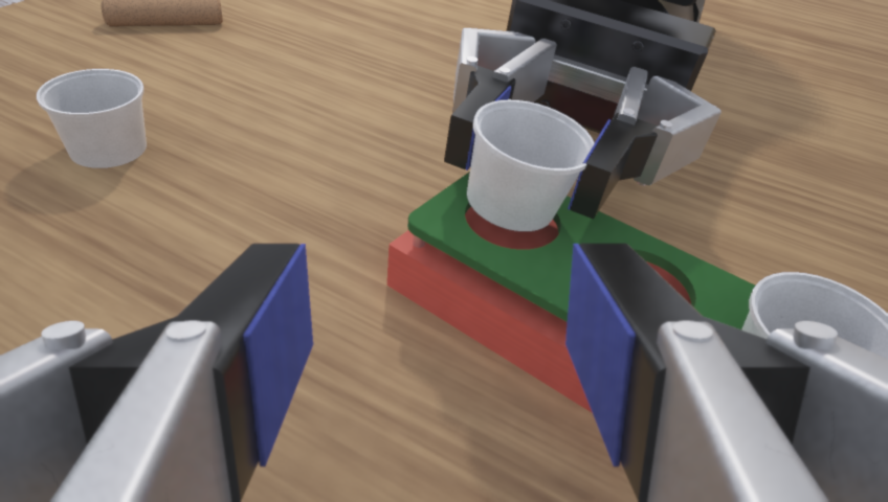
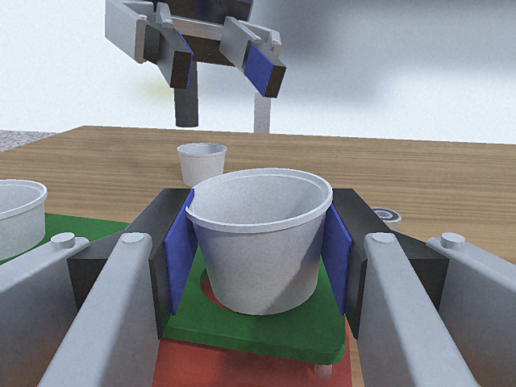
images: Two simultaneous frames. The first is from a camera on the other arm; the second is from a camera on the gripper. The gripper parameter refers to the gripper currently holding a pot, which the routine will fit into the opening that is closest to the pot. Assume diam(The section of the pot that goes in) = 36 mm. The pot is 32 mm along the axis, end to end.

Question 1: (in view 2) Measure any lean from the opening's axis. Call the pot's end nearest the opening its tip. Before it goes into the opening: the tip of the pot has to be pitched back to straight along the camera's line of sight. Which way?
Toward the lens

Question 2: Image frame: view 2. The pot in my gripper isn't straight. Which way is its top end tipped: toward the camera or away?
Toward the camera.

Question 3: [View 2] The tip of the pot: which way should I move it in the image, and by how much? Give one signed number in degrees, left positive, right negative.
6°

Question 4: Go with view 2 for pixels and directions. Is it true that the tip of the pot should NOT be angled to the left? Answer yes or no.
no

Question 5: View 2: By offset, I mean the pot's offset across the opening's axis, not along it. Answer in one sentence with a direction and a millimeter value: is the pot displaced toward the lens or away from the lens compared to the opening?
It is displaced 4.9 mm toward the lens.

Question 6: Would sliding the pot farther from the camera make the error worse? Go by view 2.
No

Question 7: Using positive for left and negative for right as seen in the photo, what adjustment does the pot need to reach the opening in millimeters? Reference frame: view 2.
+3.7 mm
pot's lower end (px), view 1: (510, 201)
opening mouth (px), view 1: (513, 217)
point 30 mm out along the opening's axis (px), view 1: (526, 153)
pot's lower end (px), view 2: (264, 278)
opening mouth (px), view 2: (253, 278)
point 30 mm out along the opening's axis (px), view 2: (256, 201)
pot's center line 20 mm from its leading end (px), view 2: (260, 227)
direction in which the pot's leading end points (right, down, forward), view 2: [0.08, 0.92, 0.38]
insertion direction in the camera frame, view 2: [-0.03, 0.94, 0.35]
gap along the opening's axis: 3.4 mm
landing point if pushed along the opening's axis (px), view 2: (263, 287)
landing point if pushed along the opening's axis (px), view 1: (509, 208)
